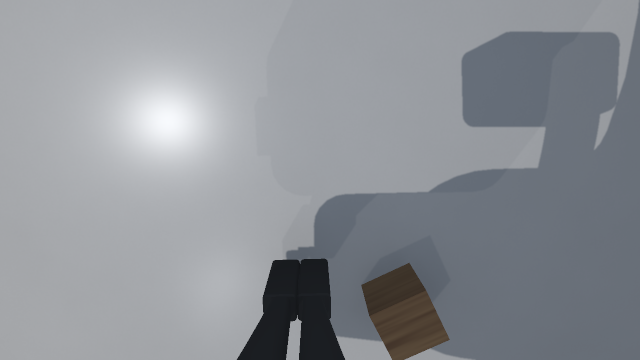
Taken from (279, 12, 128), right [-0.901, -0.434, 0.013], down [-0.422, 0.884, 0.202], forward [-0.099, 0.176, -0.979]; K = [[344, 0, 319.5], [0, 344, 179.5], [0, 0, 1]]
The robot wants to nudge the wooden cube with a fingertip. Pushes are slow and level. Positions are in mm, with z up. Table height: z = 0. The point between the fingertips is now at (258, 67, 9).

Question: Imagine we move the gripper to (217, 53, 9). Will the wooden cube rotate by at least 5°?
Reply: Yes.
